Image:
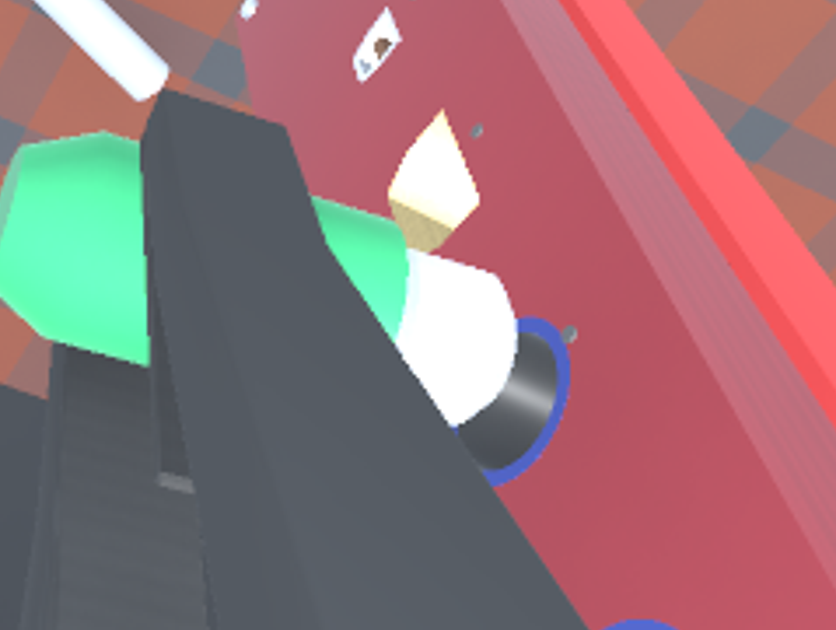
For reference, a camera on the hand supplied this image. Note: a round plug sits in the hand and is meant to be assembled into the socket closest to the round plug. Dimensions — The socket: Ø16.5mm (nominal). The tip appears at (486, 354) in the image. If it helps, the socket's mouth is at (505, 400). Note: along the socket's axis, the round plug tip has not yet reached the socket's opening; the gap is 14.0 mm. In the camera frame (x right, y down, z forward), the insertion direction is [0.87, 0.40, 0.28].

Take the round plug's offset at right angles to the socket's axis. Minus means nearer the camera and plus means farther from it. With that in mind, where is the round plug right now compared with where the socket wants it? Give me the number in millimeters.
-14 mm

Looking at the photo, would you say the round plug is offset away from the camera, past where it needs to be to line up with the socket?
No

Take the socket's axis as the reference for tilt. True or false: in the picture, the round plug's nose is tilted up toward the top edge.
True

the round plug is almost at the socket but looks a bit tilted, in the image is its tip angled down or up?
its tip is angled up.

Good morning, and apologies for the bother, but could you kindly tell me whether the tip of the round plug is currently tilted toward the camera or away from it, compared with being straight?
Toward

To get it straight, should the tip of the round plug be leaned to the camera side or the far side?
Lean it 6° to the far side.

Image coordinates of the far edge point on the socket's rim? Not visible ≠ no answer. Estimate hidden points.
(467, 382)

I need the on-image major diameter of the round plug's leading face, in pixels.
110

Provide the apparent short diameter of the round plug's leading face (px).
53

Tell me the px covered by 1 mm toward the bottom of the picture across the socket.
8.9

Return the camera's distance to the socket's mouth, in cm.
15.7 cm

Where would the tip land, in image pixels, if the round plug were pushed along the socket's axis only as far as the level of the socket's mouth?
(594, 404)

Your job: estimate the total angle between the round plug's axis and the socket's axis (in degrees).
10
